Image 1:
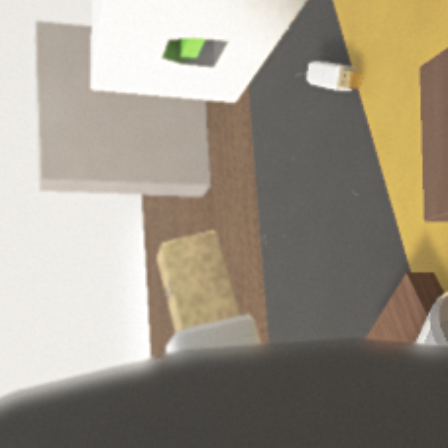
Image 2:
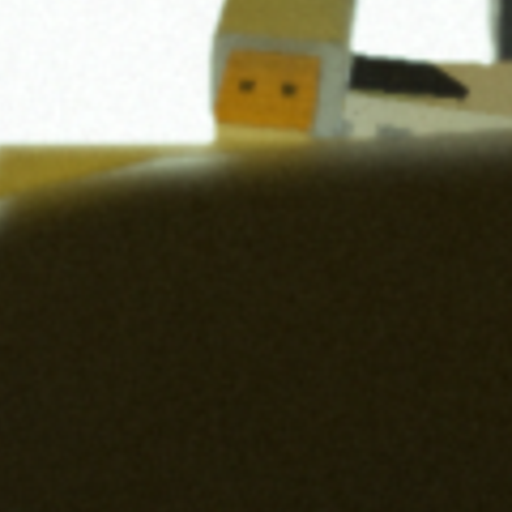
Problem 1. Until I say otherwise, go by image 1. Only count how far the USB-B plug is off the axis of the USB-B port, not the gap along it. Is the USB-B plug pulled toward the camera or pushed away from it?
pulled

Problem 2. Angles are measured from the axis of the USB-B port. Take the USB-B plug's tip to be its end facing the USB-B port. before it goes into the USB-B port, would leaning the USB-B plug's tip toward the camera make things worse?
no

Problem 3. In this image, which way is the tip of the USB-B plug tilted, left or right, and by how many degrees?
Left, 15 degrees

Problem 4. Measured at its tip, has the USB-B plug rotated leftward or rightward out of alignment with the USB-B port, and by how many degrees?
Leftward, 15°

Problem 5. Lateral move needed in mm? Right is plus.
1.1 mm

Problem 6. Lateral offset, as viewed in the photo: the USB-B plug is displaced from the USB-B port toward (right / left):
Left

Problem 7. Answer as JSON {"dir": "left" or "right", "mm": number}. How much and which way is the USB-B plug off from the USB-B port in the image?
{"dir": "left", "mm": 1.1}
